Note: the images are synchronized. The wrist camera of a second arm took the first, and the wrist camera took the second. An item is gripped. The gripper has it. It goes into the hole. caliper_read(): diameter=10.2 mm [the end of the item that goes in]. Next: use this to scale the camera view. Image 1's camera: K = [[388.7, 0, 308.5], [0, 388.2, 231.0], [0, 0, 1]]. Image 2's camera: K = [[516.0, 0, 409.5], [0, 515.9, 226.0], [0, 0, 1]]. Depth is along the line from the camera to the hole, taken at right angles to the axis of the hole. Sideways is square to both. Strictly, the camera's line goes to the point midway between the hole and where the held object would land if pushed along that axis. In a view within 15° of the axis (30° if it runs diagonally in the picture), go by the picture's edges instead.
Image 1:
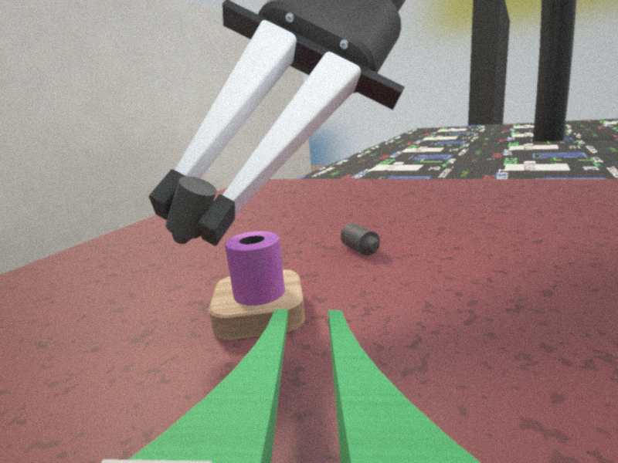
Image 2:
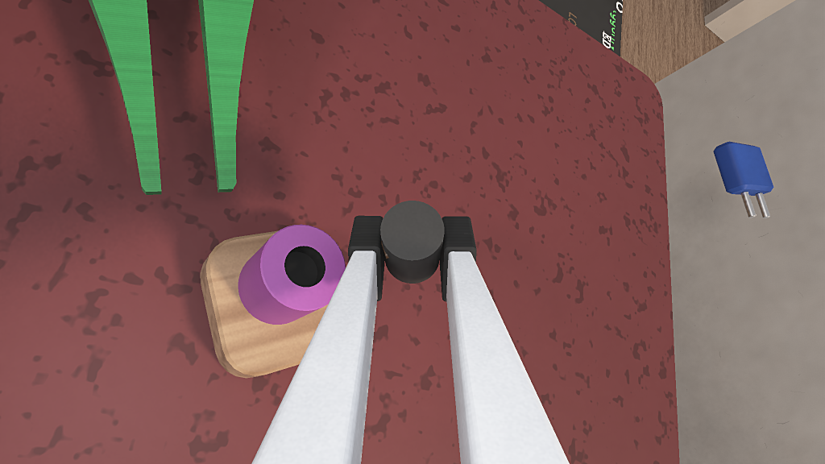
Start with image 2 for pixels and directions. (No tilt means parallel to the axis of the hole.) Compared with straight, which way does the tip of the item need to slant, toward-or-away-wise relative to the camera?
Toward the camera
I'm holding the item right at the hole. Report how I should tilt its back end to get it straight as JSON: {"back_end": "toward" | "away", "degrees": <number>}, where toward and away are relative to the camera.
{"back_end": "away", "degrees": 24.7}
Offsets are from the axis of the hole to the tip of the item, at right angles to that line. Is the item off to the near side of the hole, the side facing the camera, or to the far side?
far
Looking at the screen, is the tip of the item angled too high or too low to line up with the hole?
Too low
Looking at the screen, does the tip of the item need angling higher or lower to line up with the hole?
Higher
